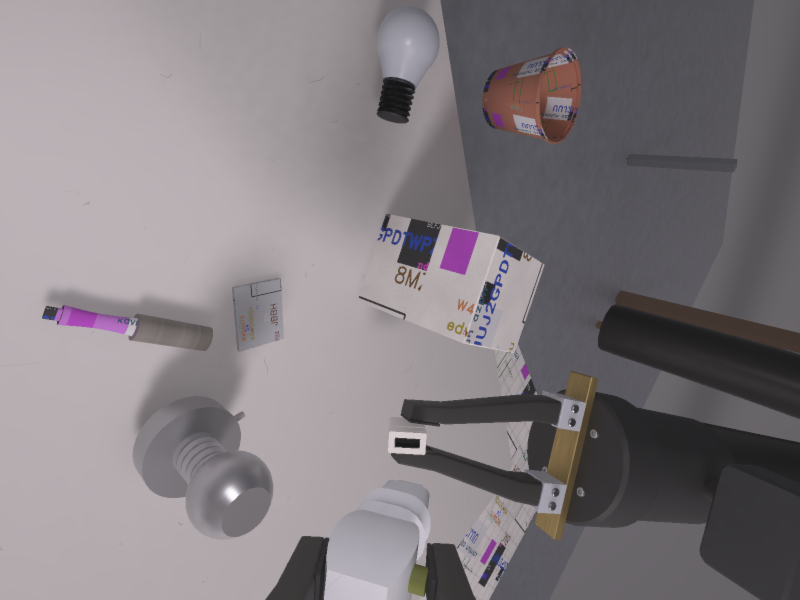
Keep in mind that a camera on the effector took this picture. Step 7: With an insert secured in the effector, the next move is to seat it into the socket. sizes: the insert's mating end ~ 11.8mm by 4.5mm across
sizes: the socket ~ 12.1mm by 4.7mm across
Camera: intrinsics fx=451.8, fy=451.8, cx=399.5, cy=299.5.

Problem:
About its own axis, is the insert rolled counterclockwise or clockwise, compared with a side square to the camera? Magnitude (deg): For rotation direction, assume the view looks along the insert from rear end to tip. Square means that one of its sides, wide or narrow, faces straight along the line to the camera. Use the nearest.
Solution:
counterclockwise, 18 degrees
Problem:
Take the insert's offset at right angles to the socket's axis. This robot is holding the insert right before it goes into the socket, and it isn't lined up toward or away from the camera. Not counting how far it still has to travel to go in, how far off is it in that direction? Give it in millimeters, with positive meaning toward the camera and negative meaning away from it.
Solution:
-7.3 mm
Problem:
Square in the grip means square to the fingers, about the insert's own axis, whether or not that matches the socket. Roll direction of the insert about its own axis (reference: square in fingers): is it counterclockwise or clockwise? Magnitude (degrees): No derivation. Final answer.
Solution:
clockwise, 3 degrees
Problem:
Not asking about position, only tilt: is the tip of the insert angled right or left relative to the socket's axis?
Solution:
right
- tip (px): (410, 486)
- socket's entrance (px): (407, 443)
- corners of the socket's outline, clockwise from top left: (394, 437), (420, 439), (419, 448), (394, 447)
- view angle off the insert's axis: 29 degrees
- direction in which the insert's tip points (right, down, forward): [0.25, -0.06, 0.97]
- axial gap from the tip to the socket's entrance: 29.1 mm
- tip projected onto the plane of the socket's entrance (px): (408, 458)
